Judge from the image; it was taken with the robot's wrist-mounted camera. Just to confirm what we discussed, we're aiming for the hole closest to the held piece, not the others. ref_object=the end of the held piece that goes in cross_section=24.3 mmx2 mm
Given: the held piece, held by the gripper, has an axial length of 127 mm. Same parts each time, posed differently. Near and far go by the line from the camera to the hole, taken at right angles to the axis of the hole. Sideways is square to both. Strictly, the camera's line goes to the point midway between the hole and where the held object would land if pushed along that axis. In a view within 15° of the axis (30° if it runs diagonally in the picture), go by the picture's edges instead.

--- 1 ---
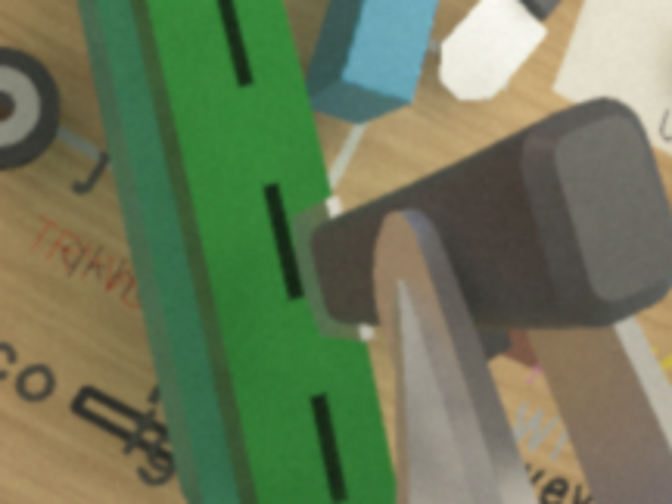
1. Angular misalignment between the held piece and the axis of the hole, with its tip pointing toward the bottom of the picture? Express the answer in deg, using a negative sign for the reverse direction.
4
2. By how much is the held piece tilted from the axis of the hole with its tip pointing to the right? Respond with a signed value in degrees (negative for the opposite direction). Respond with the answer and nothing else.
4
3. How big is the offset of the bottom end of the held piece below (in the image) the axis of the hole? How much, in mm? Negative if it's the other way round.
7.2
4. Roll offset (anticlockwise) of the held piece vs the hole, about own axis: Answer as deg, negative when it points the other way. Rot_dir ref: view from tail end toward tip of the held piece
0
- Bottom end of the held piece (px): (303, 276)

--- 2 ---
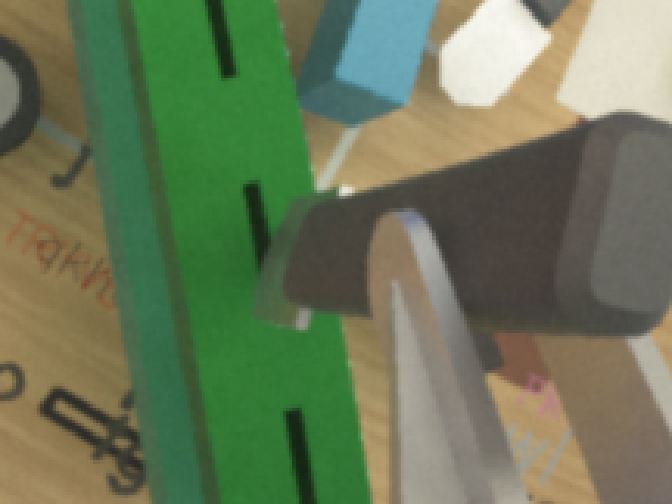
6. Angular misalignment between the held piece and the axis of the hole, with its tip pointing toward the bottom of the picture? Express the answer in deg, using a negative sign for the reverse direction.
2
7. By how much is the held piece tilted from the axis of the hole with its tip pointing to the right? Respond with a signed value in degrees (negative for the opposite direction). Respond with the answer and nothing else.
-1
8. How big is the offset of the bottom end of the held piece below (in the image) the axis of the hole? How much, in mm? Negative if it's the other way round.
3.2
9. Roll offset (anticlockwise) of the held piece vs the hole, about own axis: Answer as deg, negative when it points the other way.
-31
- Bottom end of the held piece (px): (267, 260)

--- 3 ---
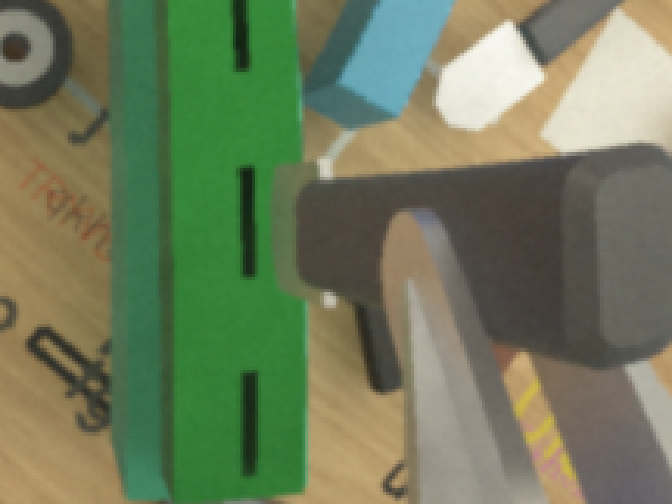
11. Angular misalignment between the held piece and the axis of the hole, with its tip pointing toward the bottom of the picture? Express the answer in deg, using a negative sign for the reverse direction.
0
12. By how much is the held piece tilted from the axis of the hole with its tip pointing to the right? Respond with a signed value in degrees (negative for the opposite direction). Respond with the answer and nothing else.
0
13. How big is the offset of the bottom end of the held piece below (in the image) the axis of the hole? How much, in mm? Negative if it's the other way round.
0.0
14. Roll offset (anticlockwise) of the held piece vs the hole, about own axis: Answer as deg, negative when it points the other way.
0
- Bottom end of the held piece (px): (272, 225)

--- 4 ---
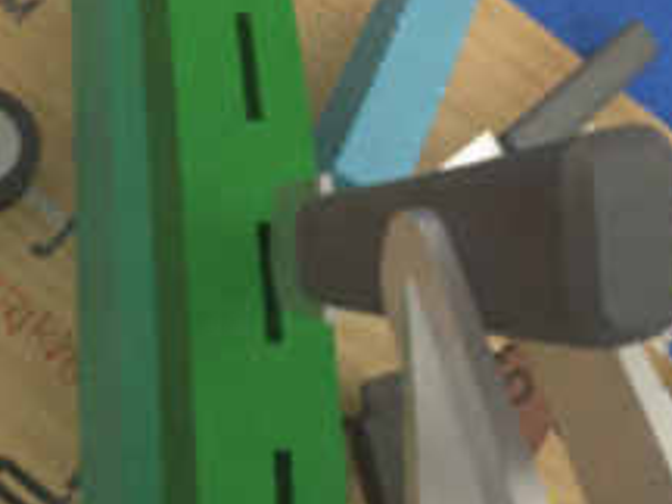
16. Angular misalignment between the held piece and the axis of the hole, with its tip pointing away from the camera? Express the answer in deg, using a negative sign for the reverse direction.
12
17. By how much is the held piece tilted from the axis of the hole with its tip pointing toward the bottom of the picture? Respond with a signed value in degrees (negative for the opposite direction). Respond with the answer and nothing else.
-8
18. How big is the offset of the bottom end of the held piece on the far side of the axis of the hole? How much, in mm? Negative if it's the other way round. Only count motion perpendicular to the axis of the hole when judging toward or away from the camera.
2.7
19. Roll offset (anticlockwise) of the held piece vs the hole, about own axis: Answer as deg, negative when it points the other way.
0
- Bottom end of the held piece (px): (273, 247)

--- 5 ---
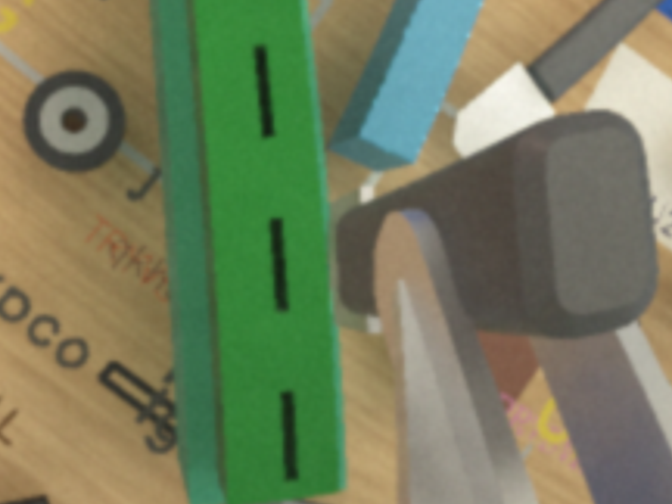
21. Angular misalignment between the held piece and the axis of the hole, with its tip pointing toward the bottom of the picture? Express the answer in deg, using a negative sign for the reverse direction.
4
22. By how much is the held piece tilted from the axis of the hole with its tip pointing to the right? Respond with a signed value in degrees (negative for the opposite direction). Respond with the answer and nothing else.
3
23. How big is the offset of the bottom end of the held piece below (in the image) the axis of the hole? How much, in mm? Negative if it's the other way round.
-2.9
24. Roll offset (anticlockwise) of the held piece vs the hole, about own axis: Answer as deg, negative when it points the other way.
-2
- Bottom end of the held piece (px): (331, 264)

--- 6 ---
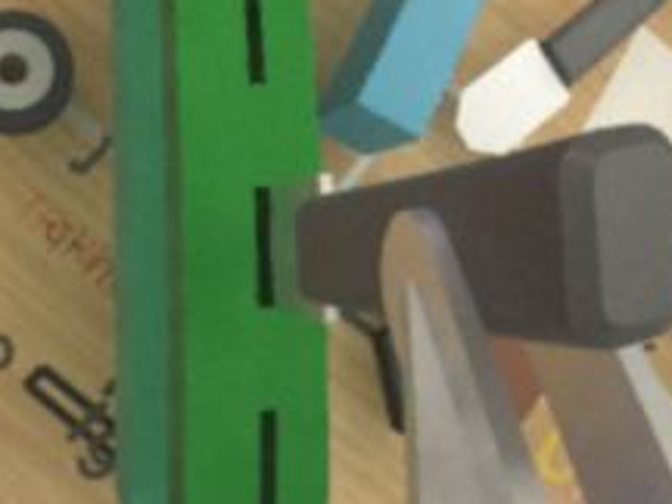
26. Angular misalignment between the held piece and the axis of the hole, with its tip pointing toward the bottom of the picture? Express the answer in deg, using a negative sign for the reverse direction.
0
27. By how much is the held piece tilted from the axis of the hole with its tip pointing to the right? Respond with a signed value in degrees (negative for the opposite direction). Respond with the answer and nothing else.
0
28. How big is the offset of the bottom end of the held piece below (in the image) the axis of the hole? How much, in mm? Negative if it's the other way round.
0.0
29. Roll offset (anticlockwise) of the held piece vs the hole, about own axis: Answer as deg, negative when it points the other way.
0
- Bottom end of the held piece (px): (273, 247)

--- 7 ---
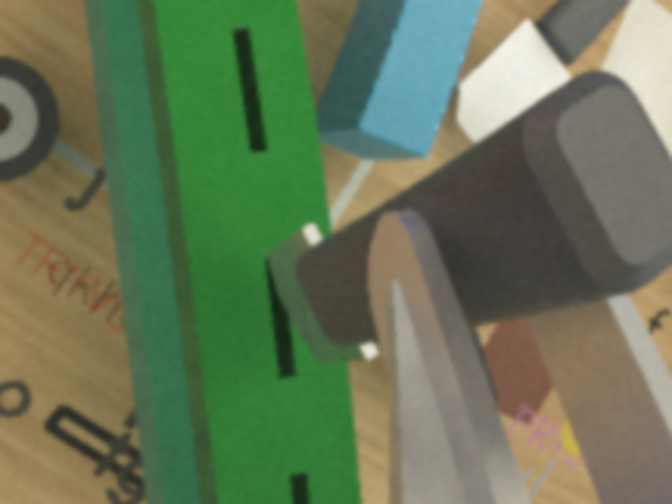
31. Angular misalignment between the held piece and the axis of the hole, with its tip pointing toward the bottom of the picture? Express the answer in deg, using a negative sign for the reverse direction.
13
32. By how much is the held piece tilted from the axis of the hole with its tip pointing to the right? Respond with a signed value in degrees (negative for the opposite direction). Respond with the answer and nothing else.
2
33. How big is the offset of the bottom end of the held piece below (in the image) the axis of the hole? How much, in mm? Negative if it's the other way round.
-2.7
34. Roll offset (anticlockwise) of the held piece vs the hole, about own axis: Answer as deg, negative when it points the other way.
15
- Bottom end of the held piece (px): (288, 308)

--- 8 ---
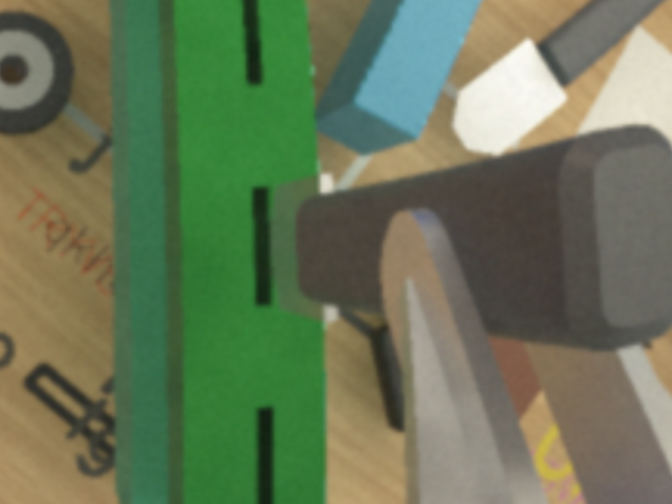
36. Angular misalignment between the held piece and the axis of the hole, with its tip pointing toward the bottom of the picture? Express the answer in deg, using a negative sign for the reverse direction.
0
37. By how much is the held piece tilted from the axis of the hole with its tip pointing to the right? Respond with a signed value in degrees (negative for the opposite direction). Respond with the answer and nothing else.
0
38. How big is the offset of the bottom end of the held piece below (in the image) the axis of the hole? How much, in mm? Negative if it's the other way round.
0.0
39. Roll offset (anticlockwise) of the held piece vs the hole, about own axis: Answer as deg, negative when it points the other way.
0
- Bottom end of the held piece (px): (273, 246)
